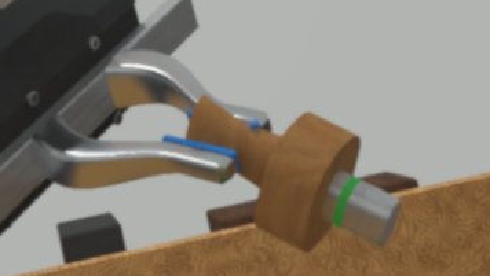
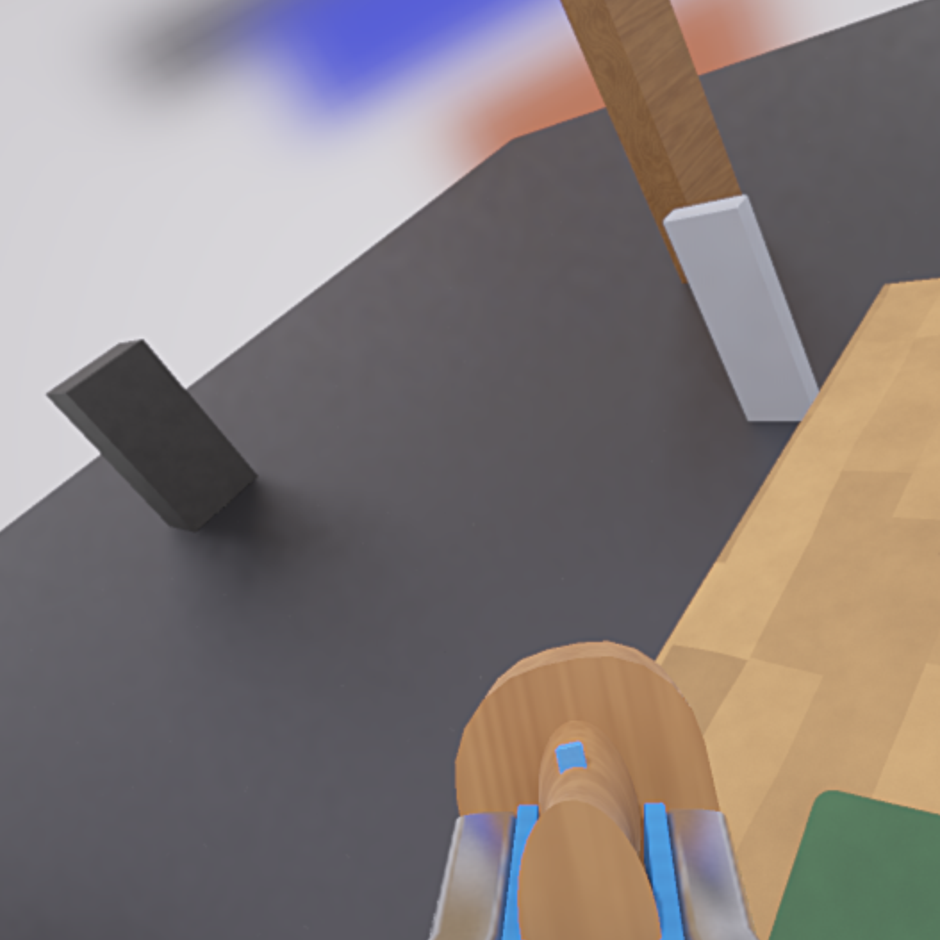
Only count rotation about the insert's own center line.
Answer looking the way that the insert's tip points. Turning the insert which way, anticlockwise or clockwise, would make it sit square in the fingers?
clockwise
